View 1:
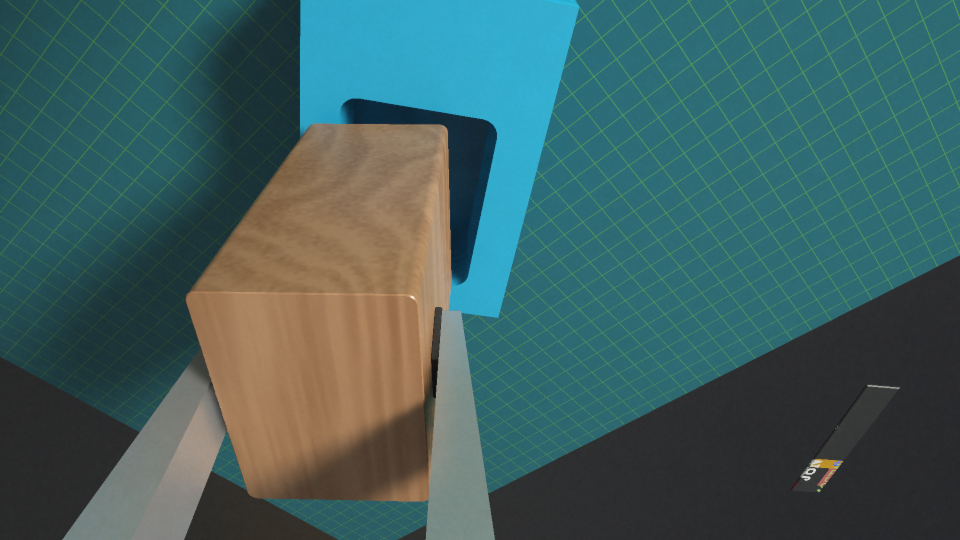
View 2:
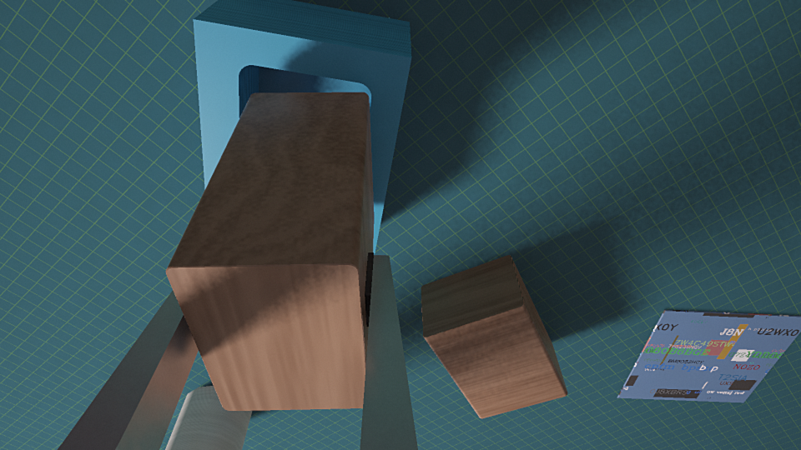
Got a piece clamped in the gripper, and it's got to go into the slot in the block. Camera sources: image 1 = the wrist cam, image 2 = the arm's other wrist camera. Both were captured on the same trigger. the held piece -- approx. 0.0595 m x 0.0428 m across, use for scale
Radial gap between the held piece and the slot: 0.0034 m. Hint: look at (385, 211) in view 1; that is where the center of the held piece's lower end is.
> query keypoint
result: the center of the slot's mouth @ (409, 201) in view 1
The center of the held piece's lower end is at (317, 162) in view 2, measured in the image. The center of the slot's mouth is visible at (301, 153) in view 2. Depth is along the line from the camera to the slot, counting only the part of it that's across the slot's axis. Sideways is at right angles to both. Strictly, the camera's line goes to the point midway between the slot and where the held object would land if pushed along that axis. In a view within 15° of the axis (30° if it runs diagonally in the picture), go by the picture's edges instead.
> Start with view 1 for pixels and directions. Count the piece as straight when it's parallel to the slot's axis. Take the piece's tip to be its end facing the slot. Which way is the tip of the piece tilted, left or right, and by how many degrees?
Right, 2 degrees
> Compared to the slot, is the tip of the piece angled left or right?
Right.
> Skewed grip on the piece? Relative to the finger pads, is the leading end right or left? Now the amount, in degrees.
1° right
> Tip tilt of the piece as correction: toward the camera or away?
As correction, the tip should be tilted 3° toward the camera.
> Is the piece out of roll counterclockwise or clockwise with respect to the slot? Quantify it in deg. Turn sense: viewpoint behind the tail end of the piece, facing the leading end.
10° counterclockwise
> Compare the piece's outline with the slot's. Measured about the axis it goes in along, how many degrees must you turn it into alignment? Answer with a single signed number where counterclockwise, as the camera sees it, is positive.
-10 degrees
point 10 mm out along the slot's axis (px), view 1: (406, 216)
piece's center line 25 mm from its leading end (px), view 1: (372, 250)
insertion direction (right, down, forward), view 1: [0.00, -0.59, 0.80]
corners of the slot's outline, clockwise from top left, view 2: (238, 62), (373, 85), (352, 225), (241, 210)
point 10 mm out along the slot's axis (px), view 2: (297, 165)
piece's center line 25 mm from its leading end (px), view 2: (310, 200)
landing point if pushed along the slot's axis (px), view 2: (320, 154)
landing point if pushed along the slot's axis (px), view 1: (387, 200)
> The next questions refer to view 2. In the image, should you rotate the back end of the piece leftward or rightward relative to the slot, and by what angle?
Leftward, 2°
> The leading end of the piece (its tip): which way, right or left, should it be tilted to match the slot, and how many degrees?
Right, 2°
